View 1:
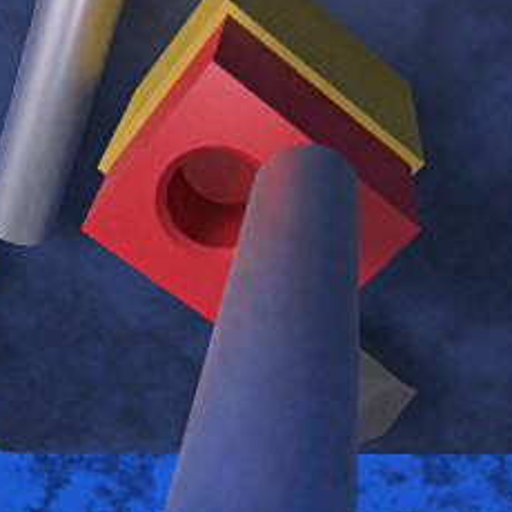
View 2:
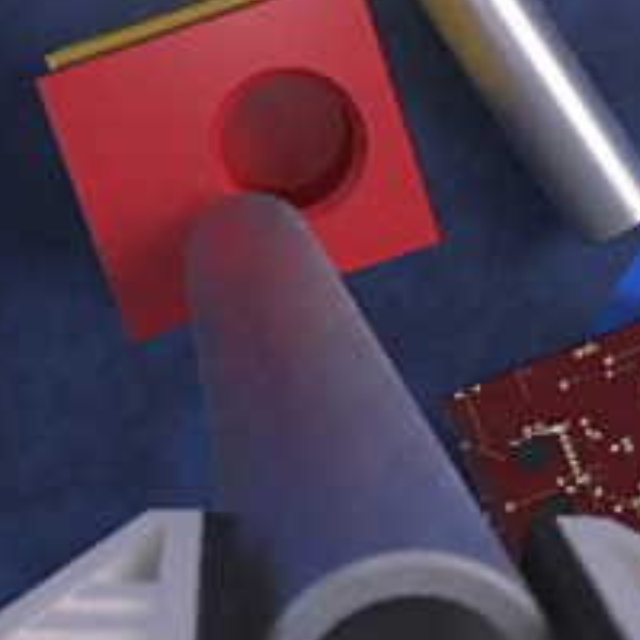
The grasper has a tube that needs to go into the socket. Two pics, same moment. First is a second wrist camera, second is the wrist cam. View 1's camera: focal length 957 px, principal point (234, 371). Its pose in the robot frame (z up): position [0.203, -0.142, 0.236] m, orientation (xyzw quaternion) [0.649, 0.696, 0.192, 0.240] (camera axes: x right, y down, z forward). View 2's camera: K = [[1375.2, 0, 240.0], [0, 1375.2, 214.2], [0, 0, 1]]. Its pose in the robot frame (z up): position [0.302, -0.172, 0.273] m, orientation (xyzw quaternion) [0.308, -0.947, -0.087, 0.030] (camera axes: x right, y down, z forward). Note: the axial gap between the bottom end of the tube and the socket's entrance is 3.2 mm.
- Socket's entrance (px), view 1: (217, 205)
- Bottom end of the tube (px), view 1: (306, 196)
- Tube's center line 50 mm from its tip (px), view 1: (286, 336)
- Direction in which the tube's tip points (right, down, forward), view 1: [0.12, -0.52, 0.84]
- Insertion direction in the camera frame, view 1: [0.09, -0.58, 0.81]
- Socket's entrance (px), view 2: (287, 146)
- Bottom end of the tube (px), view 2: (249, 257)
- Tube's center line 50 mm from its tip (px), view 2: (286, 360)
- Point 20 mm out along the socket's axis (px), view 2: (293, 167)
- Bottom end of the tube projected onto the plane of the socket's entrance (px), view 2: (249, 252)
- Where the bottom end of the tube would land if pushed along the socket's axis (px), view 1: (306, 188)
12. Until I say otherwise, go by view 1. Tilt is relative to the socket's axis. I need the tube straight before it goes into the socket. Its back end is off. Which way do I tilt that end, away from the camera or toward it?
Away from the camera.
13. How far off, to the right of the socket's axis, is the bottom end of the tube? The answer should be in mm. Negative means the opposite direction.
15
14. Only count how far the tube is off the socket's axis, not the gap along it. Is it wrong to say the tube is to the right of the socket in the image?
No
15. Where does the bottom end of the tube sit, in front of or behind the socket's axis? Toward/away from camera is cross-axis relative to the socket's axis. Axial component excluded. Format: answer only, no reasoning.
In front
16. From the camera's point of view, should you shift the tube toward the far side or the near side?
The far side
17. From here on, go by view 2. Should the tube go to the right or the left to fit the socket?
It should go to the right.
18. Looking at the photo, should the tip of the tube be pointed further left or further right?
It should be pointed further right.
